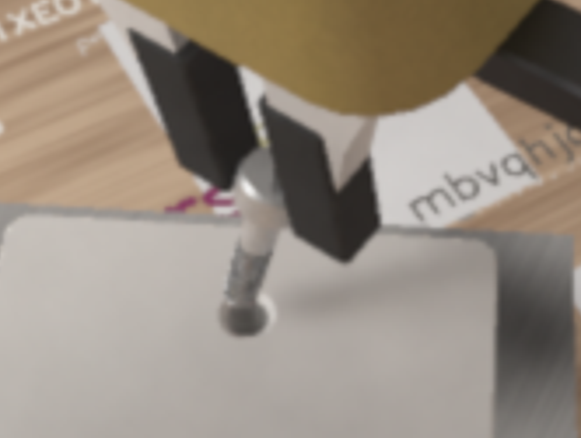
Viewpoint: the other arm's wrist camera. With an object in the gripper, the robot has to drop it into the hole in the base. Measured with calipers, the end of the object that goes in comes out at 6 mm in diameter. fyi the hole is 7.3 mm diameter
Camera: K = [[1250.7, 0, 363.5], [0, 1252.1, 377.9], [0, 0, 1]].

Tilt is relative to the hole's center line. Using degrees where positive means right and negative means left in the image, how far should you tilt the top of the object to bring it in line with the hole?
-15°
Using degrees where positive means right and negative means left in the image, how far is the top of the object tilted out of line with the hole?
15°
